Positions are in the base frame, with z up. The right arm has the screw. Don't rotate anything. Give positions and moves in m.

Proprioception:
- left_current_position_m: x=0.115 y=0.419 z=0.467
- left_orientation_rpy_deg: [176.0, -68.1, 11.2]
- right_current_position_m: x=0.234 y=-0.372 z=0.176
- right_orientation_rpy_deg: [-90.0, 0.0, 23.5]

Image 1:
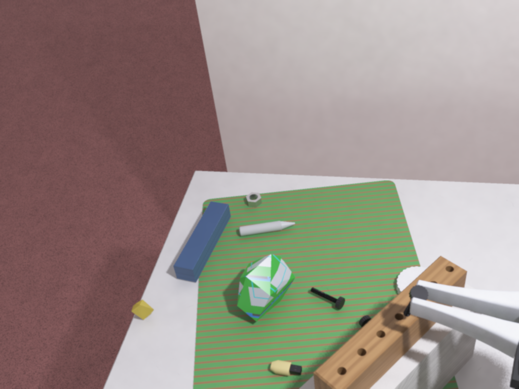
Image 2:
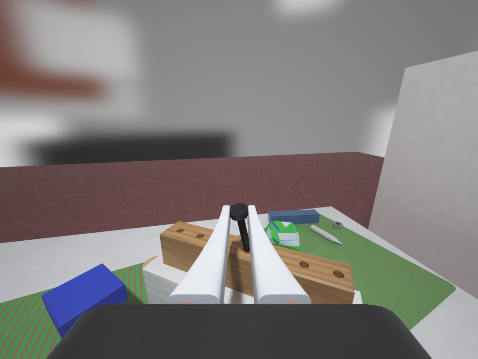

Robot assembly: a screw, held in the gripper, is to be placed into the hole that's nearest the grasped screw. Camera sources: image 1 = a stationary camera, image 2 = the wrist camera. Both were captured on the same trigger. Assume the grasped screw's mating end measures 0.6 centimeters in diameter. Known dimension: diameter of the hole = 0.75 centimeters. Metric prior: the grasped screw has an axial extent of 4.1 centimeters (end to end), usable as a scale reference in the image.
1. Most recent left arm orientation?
[176.0, -68.1, 11.2]
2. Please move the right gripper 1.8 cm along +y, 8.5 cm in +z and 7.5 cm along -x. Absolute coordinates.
x=0.159 y=-0.354 z=0.261
